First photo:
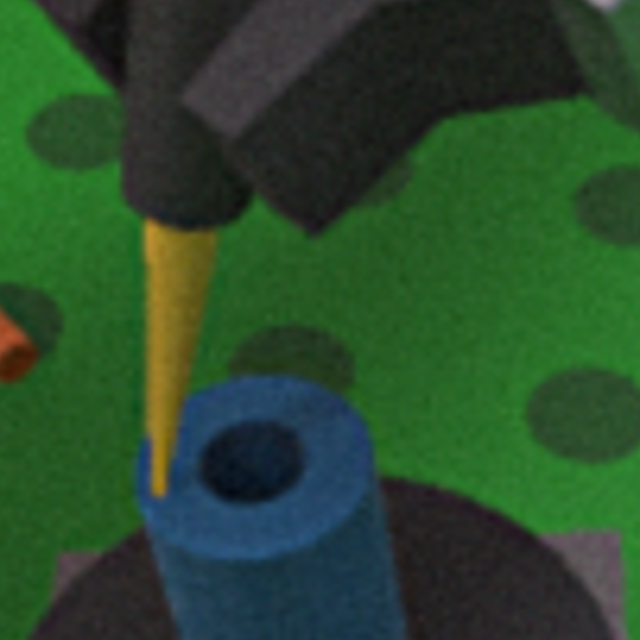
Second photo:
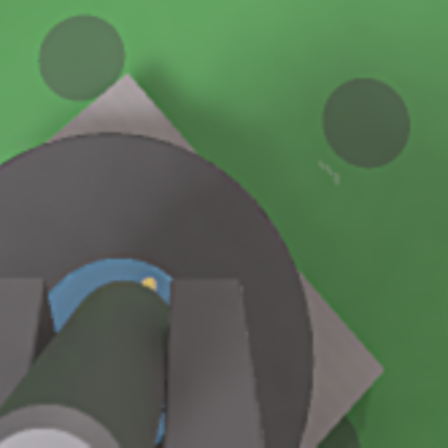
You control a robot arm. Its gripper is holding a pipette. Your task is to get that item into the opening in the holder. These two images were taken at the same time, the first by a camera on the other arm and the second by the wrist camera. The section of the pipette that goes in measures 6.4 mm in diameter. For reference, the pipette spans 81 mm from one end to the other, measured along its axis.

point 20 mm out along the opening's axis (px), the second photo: (114, 342)
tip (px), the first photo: (158, 490)
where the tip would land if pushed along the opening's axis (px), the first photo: (159, 493)
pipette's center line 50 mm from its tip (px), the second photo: (103, 380)
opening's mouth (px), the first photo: (253, 461)

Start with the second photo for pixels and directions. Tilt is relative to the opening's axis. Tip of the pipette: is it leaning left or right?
Right.

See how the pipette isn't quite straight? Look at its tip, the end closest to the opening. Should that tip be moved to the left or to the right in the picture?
Left

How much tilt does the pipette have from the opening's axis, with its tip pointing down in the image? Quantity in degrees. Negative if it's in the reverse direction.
-15

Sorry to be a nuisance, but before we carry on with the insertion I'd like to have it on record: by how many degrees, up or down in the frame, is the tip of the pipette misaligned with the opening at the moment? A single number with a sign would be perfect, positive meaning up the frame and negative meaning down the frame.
+15°
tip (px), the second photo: (149, 282)
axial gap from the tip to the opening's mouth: 0.3 mm
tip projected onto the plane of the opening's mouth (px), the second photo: (149, 283)

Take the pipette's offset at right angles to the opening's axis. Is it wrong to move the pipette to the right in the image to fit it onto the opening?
Yes

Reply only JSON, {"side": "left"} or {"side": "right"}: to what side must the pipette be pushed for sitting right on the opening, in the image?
{"side": "left"}
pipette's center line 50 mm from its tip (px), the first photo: (202, 21)
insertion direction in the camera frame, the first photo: [0.08, 0.61, 0.79]

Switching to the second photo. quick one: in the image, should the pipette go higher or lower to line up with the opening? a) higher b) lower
b

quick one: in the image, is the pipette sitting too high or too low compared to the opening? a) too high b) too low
a
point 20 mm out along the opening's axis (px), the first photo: (216, 311)
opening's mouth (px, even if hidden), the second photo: (115, 353)

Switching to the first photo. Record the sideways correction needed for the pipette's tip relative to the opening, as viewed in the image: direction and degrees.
Right, 15°

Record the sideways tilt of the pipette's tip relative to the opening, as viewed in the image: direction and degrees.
Left, 15°
